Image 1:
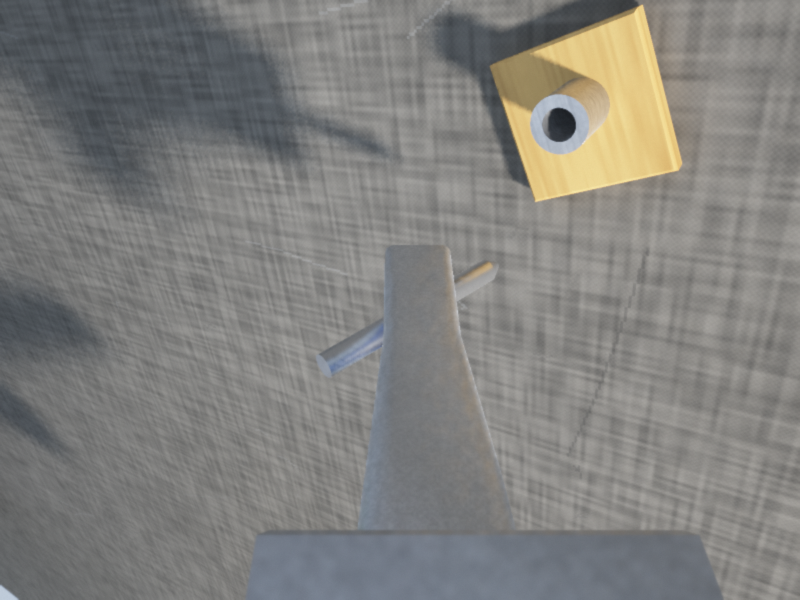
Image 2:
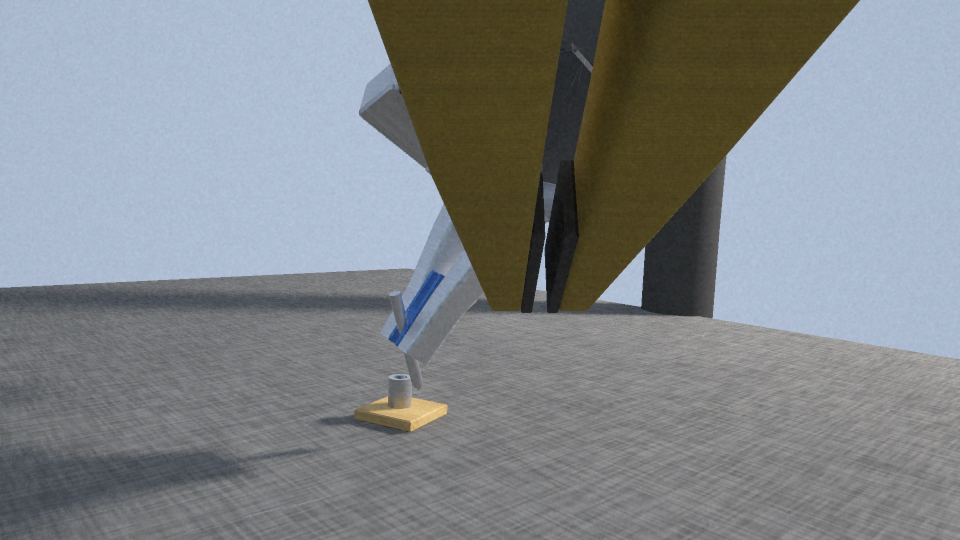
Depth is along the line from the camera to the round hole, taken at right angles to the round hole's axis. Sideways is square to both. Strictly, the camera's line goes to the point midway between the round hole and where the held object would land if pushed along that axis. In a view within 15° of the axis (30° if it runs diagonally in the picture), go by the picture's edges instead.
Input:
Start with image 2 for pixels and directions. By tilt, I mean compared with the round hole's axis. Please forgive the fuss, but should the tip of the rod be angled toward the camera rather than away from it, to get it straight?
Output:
Yes

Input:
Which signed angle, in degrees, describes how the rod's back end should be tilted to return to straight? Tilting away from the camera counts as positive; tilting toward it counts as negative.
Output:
+14°

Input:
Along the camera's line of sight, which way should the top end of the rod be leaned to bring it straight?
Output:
Away from the camera

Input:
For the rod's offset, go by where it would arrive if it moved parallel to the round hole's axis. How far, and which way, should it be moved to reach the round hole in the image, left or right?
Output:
8 mm left

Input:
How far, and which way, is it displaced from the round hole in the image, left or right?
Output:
8 mm right

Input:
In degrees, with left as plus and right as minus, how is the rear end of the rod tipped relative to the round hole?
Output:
+14°

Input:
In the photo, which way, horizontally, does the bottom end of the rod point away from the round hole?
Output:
Right

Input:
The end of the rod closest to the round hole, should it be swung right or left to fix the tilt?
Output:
It should be swung left.

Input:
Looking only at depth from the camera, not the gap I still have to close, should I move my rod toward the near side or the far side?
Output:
Toward the far side.

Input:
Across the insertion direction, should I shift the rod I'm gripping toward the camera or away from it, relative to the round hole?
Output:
I should shift it away from the camera.

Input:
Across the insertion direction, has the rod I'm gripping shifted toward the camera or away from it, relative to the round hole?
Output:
It has shifted toward the camera.
